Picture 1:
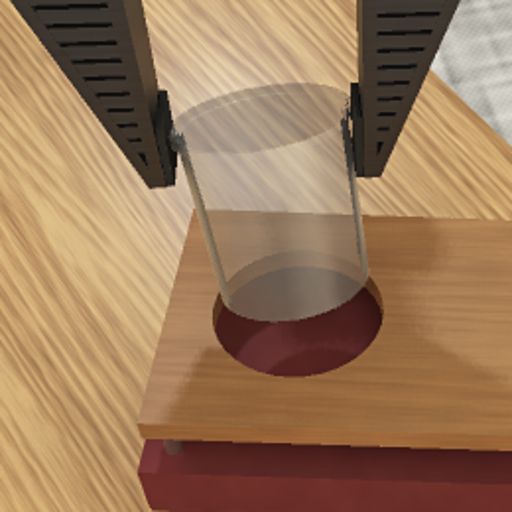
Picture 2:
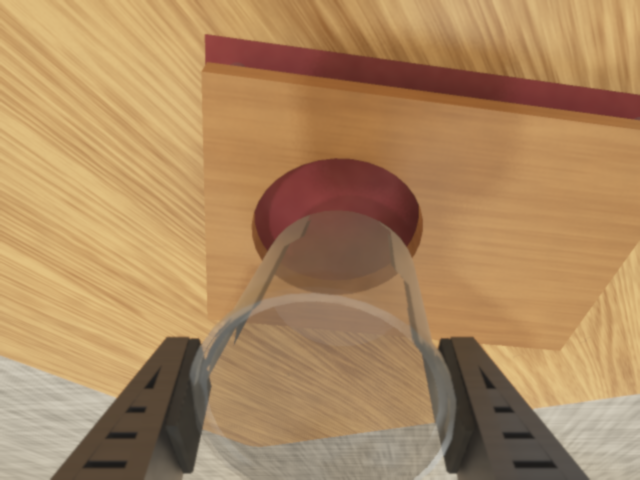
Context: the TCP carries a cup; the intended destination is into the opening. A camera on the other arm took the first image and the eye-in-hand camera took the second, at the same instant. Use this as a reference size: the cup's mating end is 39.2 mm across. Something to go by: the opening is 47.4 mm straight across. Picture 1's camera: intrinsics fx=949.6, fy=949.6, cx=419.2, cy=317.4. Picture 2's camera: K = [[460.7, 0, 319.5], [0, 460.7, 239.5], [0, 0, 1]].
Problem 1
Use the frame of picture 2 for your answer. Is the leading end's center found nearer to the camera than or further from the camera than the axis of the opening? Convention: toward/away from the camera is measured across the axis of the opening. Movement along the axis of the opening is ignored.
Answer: further
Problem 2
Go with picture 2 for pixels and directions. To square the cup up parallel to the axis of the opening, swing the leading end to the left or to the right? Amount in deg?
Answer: 5° left
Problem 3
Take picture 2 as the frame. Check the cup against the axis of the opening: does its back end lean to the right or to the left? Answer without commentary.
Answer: left
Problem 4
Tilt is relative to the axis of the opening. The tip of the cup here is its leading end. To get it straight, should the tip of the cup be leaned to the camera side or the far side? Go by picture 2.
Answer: Lean it 16° to the camera side.
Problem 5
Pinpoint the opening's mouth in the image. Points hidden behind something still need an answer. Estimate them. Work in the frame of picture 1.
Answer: (298, 310)
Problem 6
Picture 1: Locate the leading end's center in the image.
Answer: (295, 280)
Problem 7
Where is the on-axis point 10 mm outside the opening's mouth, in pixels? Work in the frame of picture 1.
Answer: (296, 285)
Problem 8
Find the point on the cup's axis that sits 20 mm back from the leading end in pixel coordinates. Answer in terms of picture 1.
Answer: (281, 212)
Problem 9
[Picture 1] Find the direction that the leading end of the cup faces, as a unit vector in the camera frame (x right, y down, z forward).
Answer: [0.11, 0.83, 0.54]
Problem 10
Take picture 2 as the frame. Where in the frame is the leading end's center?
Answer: (338, 282)
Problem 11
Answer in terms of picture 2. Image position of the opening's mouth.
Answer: (337, 234)
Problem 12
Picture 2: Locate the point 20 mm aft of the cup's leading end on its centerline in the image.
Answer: (331, 325)
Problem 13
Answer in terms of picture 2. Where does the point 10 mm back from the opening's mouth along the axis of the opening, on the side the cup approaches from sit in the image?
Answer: (338, 257)
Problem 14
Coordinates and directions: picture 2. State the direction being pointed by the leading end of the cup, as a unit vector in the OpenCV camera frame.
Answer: [0.11, -0.38, 0.92]
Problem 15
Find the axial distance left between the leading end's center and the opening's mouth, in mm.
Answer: 15.7
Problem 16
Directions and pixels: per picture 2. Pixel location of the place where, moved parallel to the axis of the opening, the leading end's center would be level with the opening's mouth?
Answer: (336, 244)
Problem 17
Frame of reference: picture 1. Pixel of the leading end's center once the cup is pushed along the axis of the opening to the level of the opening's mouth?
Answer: (299, 319)
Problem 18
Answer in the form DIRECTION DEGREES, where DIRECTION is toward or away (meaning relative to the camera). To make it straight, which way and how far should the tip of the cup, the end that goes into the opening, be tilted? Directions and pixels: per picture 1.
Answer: away 16
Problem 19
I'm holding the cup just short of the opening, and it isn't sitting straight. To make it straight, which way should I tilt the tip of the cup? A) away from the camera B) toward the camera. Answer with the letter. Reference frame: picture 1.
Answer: A
